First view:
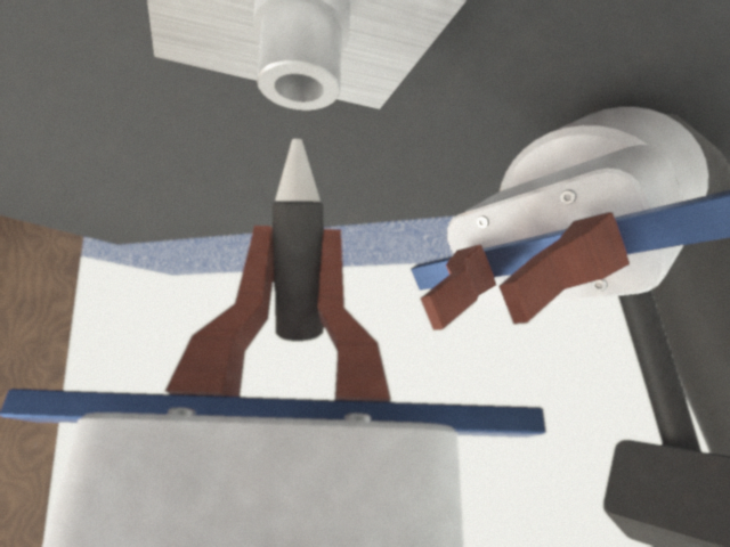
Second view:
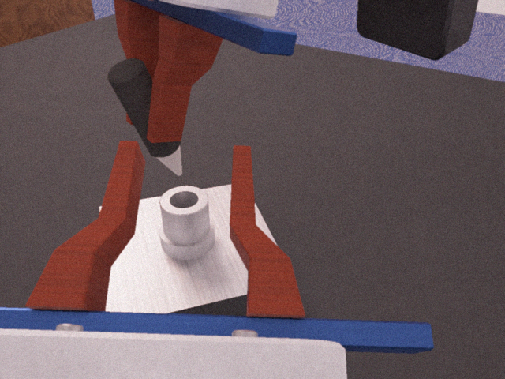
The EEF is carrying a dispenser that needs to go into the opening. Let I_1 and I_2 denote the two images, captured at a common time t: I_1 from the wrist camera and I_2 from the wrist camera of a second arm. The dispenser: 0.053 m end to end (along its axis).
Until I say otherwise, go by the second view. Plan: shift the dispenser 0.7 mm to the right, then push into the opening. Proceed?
Not yet. Swing the dispenser's tail end 16° to the right and 10° away from the viewer, pivoting on its tip. Then make that move, and guide it straight in.
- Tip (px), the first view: [297, 139]
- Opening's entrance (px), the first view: [299, 88]
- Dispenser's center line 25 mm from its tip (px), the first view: [298, 235]
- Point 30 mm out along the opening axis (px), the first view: [293, 197]
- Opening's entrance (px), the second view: [184, 199]
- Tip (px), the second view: [179, 173]
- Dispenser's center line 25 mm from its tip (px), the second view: [156, 129]
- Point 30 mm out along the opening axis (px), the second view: [178, 140]
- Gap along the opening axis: 14.1 mm
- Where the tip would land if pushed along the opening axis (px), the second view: [182, 200]
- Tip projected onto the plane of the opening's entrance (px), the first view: [299, 90]
